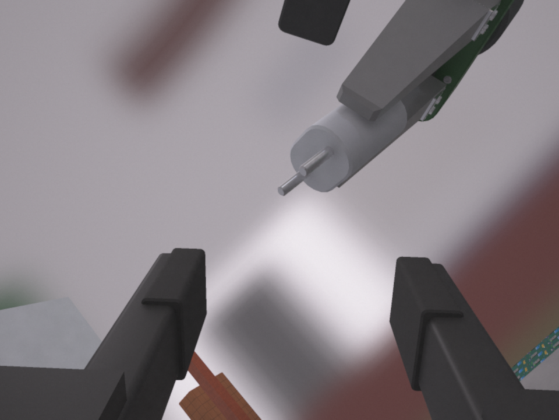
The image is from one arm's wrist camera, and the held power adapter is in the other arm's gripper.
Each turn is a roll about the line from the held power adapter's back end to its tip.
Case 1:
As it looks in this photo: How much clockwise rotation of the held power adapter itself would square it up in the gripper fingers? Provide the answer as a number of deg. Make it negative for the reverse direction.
-18

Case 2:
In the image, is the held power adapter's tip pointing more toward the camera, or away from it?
toward

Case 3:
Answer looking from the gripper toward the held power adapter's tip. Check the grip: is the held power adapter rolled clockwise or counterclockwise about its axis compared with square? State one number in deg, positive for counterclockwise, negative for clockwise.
+18
